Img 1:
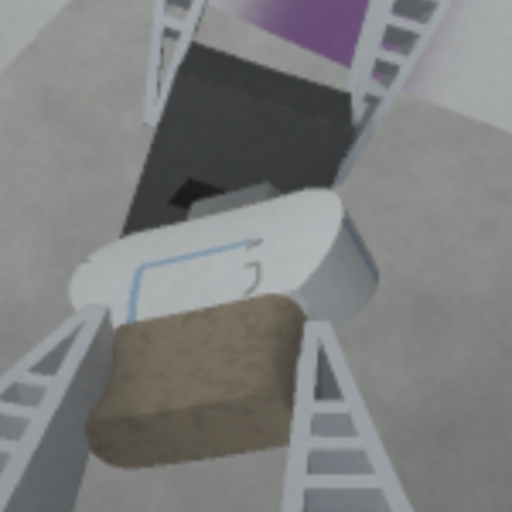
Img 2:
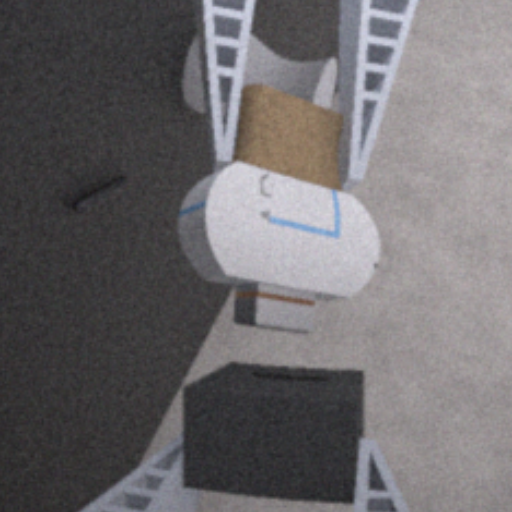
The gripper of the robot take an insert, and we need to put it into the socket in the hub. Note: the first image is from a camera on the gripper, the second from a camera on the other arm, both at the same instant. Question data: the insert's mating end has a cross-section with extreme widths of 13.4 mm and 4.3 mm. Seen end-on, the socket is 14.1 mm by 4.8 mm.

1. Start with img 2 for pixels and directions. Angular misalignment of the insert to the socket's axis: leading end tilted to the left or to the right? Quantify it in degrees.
left, 1°

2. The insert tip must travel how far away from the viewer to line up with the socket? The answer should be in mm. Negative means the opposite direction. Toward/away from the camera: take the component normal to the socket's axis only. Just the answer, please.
4.6

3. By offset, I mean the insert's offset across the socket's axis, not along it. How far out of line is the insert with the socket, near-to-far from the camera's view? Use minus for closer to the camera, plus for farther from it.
-4.6 mm

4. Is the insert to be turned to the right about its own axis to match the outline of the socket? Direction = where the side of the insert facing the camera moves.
no

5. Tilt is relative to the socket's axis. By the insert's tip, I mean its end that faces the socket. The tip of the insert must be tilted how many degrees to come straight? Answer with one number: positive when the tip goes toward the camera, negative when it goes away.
-12°

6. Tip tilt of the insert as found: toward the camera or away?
As found, the tip is tilted 12° toward the camera.
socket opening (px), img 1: (222, 205)
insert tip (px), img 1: (238, 204)
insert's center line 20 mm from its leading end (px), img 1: (215, 306)
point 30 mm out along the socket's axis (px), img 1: (197, 313)
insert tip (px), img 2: (277, 328)
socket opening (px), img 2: (290, 377)
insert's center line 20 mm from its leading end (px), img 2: (284, 210)
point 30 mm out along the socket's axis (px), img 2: (295, 201)
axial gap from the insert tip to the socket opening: 8.8 mm
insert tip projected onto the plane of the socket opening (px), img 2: (276, 382)
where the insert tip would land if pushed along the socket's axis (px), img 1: (243, 178)

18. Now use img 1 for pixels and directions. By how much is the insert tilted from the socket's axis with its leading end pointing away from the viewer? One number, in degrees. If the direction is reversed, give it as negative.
-12

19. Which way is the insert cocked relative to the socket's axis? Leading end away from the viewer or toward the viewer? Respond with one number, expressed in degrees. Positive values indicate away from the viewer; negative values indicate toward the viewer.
-12
